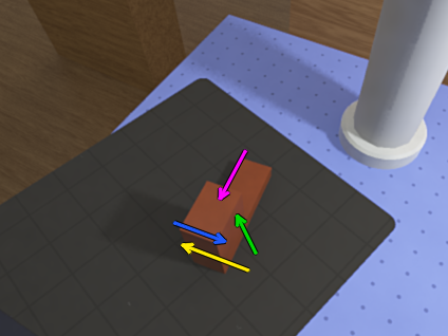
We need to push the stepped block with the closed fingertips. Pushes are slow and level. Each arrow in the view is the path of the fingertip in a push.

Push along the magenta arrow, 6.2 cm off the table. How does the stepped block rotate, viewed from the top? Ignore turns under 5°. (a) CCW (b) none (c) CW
b
